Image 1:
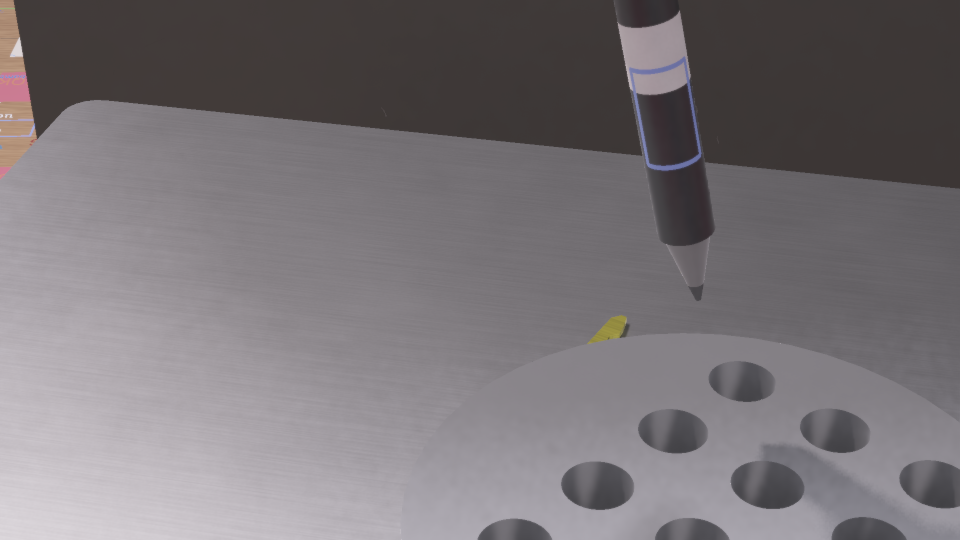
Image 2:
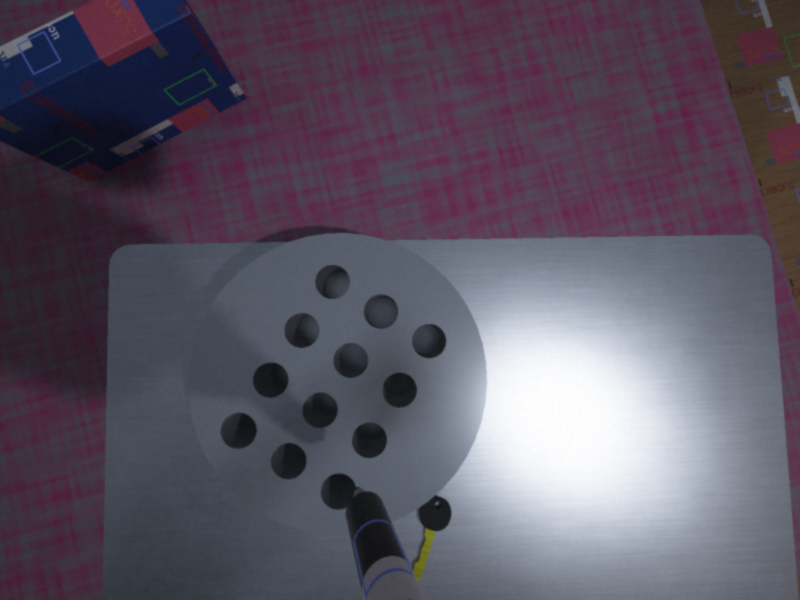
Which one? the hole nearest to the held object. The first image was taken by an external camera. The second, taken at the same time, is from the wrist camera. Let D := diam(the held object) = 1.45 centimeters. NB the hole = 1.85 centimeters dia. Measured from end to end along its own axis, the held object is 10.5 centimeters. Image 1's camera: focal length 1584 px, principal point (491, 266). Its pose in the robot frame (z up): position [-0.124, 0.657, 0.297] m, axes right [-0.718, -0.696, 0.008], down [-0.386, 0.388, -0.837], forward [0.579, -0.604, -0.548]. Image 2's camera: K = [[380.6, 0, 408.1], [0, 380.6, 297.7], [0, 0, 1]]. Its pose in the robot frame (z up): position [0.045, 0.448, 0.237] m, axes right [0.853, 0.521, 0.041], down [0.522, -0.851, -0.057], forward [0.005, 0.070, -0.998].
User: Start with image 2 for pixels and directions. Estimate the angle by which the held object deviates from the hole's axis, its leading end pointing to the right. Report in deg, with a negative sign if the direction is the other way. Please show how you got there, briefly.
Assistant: Leading end at (357, 488)
50 mm back along its center line: (379, 557)
If it were straight, that would be at (342, 562)
The difference has a component of 36.3 px to the right
At about 3.34 px/mm, that's 36.3 / 3.34 = 10.9 mm
Its rear end leans asin(10.9 / 50) = 13° that way, so its leading end points to the left
Final answer: -13

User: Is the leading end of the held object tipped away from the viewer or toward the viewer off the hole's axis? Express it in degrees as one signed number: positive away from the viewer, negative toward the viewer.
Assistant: 3

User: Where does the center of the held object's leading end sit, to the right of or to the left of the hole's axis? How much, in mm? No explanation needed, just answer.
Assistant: 0.9 mm left

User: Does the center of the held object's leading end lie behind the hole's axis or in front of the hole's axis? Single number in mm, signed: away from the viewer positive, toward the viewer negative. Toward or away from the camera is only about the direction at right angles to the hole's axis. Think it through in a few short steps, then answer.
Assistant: Image 2: leading end at (357, 488), hole at (369, 440)
Image 1: leading end at (698, 299), hole at (673, 430)
Let g be the gap along the axis, d the offset away from image 2's camera, and s the offset to the right in image 2
s ≈ -0.9 mm
In image 2 it looks 19.8 mm out along the axis: 0.3 g + 0.95 d + 0.01 s = 19.8
In image 1 it looks 34.0 mm out along the axis: 0.78 g + 0.6 d + 0.17 s = 34.0
Solving: g = 36.6 mm, d = 9.3 mm
Final answer: 9.3
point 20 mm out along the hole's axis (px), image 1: (678, 370)
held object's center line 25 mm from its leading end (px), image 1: (683, 215)
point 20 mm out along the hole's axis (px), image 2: (366, 453)
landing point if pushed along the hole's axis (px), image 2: (364, 457)
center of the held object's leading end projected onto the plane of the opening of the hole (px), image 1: (687, 411)

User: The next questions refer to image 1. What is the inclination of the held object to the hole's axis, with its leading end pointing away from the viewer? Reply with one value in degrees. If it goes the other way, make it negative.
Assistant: 0
